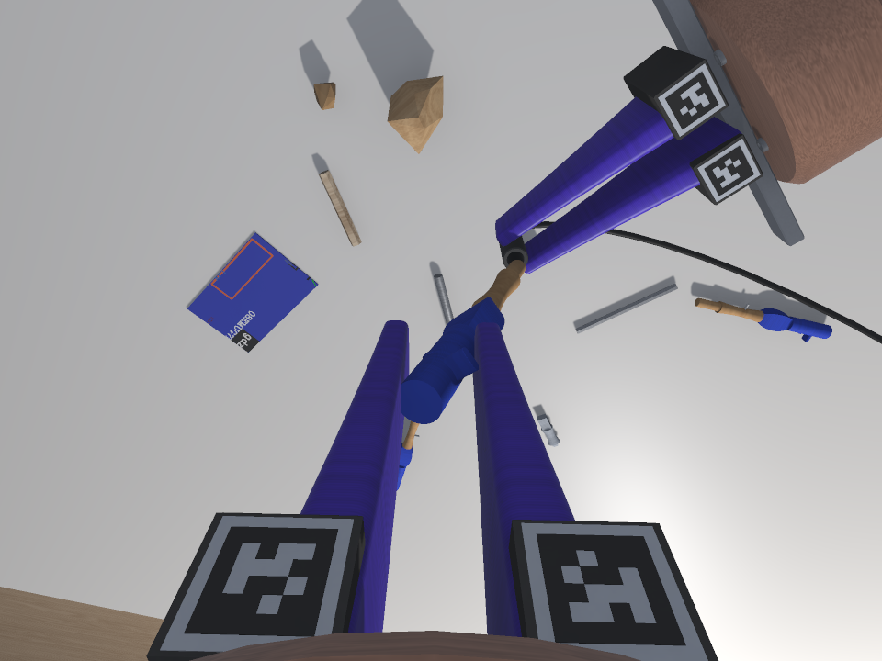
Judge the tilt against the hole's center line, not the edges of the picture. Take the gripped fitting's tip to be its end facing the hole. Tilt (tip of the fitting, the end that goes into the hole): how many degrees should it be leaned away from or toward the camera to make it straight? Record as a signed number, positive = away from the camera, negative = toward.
-14°
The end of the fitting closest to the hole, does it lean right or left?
It leans right.
